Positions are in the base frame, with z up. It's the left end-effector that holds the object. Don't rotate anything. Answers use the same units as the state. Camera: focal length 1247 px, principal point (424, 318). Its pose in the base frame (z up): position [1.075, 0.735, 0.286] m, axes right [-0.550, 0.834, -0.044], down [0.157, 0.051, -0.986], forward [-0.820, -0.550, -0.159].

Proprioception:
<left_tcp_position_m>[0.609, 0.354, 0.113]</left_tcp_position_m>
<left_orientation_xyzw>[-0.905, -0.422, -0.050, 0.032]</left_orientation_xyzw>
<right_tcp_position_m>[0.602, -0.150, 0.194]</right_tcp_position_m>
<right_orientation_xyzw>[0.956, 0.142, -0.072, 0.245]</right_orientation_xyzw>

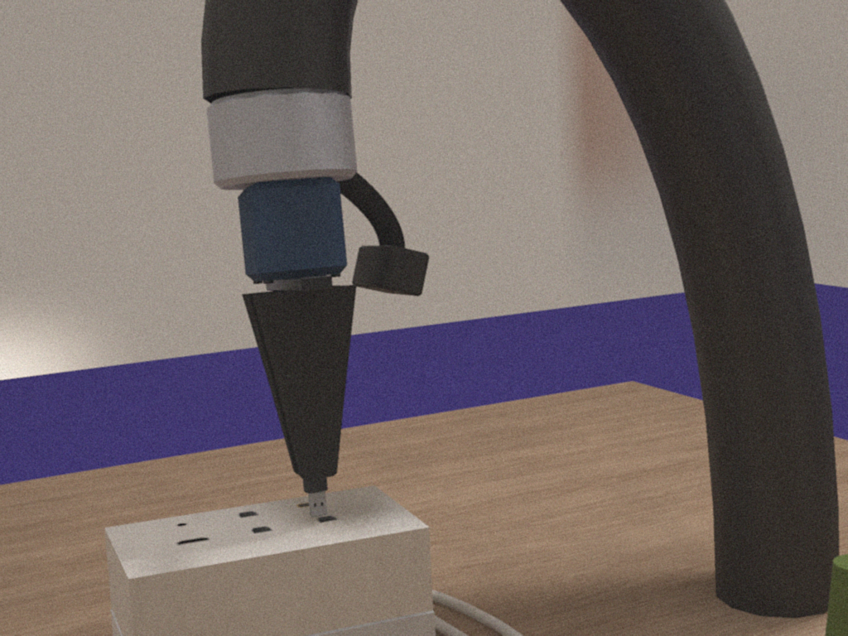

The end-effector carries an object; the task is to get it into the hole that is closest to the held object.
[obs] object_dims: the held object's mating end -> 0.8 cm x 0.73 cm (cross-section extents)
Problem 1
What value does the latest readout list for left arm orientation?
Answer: [-0.905, -0.422, -0.050, 0.032]
